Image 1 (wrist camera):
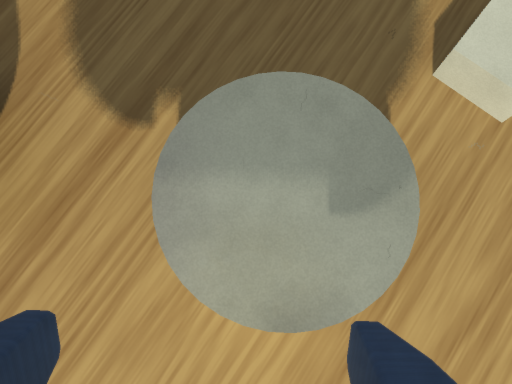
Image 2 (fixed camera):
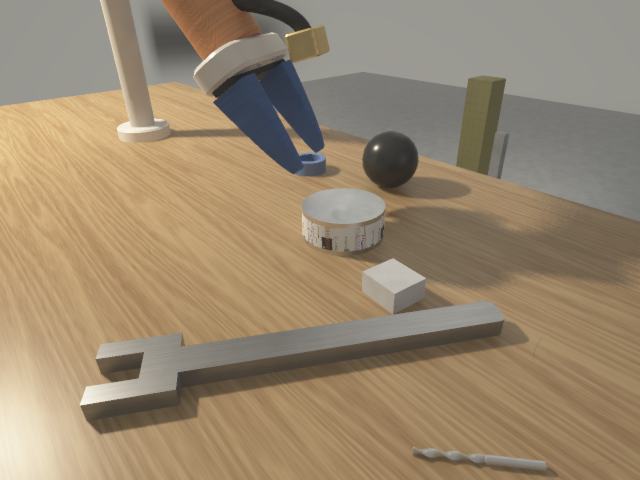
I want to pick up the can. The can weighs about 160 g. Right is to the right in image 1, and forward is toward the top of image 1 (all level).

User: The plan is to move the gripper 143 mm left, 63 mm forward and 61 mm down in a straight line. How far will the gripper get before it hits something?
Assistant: About 85 mm
